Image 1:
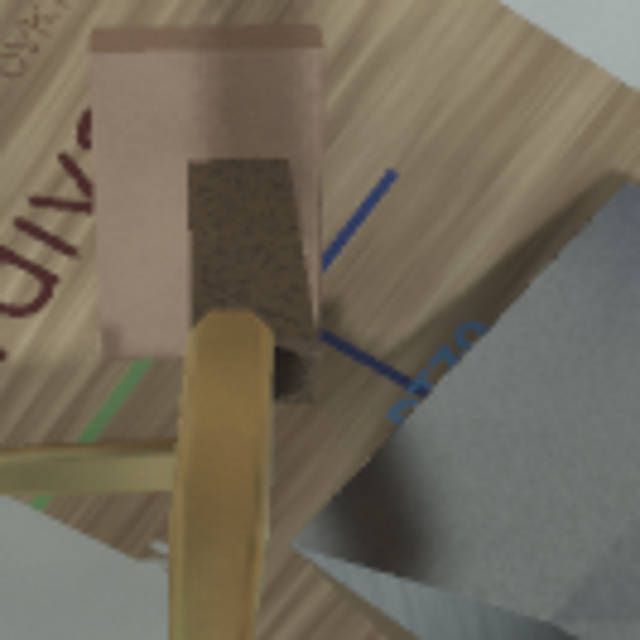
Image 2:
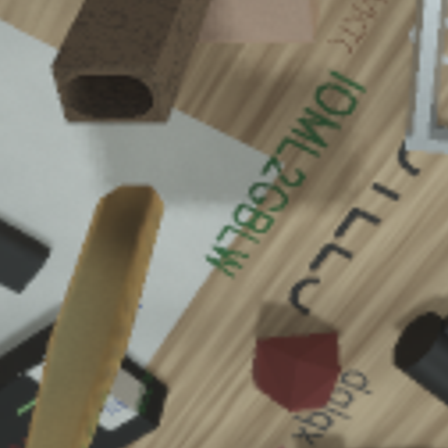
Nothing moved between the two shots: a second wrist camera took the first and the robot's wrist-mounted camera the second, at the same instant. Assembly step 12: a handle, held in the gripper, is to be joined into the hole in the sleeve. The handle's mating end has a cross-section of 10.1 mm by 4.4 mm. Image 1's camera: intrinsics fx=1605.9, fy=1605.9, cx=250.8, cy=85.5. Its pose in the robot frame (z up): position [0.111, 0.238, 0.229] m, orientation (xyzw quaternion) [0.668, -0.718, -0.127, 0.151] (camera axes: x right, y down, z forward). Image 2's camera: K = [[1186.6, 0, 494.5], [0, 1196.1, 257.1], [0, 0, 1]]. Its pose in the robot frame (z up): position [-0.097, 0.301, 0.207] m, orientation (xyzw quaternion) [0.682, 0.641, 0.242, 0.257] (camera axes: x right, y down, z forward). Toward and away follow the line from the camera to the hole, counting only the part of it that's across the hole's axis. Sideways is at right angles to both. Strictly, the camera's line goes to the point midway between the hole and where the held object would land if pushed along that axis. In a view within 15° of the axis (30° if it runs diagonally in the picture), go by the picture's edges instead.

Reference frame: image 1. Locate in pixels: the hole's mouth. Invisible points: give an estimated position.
[254, 373]
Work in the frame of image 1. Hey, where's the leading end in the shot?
[231, 318]
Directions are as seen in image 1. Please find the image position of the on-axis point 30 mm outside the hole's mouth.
[268, 525]
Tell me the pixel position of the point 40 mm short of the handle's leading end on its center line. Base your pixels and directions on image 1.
[216, 561]
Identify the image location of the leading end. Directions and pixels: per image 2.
[135, 191]
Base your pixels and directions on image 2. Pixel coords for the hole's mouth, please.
[109, 96]
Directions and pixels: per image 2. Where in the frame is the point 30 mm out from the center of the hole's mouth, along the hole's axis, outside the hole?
[54, 224]
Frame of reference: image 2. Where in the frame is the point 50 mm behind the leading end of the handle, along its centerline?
[64, 423]
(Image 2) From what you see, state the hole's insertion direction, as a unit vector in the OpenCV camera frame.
[0.00, -0.66, 0.75]
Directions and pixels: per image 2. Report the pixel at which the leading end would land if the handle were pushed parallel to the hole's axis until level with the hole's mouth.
[145, 163]
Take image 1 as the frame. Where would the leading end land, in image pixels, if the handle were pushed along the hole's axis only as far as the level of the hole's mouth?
[229, 287]
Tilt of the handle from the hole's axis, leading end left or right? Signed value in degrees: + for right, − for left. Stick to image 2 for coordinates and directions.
-1.5
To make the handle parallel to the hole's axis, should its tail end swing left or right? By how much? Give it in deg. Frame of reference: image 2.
left, 1.5°
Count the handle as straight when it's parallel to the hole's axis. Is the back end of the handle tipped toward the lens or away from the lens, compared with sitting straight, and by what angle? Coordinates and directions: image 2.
Toward the lens, 6.0°
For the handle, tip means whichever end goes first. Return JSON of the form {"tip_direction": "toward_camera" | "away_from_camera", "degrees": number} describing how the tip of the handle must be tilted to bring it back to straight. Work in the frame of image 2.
{"tip_direction": "toward_camera", "degrees": 6.0}
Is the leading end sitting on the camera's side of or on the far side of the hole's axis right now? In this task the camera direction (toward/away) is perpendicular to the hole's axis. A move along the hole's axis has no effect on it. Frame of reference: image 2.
far side
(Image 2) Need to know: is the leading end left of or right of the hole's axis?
right
